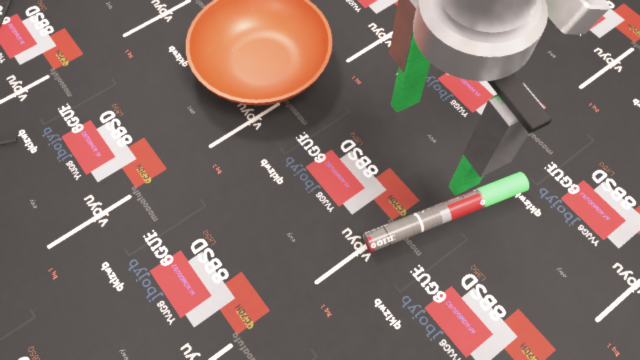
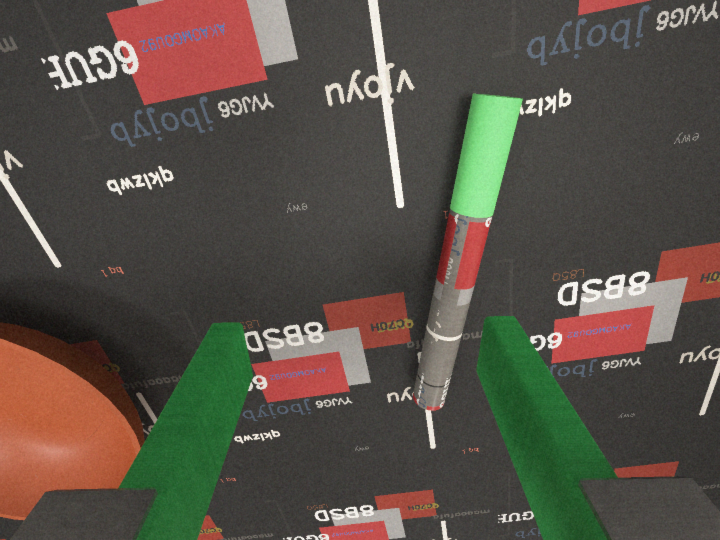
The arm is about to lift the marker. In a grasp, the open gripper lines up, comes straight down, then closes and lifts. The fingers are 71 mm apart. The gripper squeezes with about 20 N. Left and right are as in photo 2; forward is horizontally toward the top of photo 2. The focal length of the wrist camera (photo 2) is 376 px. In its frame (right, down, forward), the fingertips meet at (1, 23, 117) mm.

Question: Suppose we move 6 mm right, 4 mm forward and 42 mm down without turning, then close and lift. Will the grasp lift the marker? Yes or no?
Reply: No
